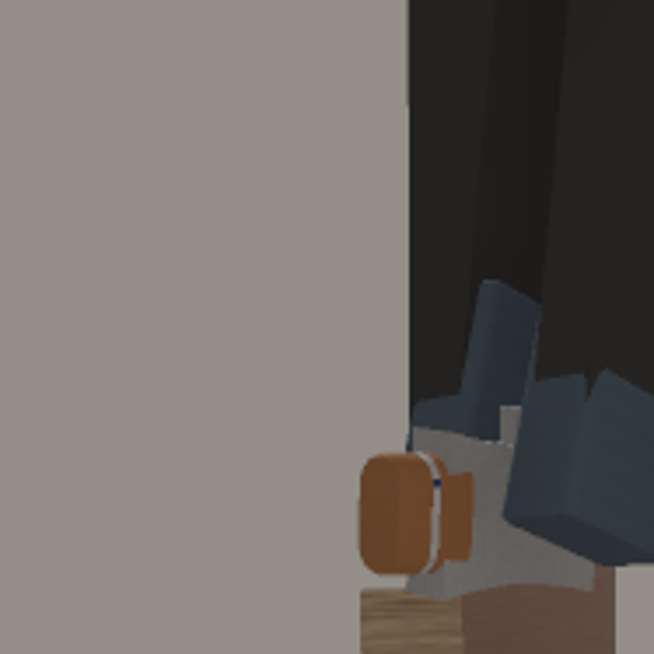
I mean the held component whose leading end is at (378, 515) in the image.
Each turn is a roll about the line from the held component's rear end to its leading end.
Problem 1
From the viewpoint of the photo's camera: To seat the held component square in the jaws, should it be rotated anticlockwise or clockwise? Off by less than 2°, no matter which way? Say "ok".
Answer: anticlockwise
